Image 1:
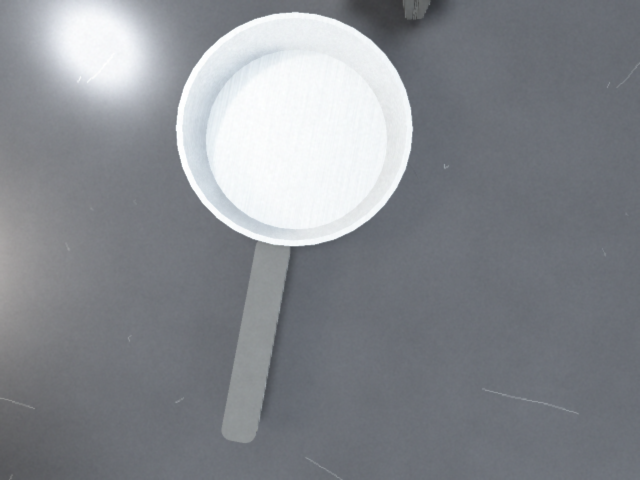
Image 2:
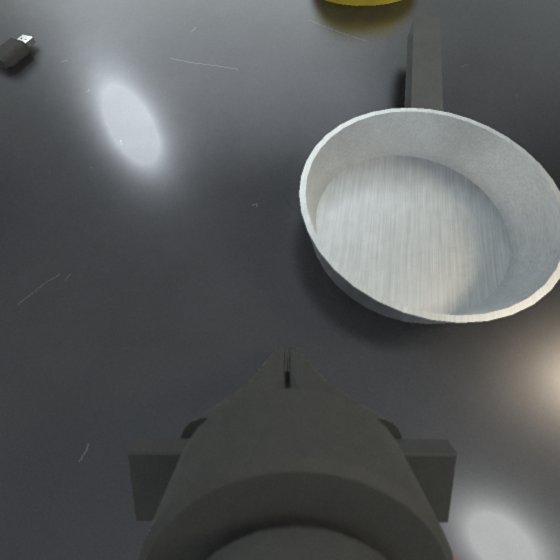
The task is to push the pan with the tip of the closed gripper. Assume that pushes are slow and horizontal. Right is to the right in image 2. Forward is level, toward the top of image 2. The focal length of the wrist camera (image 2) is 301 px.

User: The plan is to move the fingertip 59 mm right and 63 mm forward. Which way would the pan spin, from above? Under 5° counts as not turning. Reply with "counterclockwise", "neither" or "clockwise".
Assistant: neither

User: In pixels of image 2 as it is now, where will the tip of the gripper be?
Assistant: [378, 251]

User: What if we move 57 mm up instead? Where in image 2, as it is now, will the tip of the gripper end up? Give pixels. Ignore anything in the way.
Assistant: [288, 322]

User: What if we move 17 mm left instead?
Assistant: [256, 352]

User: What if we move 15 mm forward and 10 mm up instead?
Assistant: [286, 320]
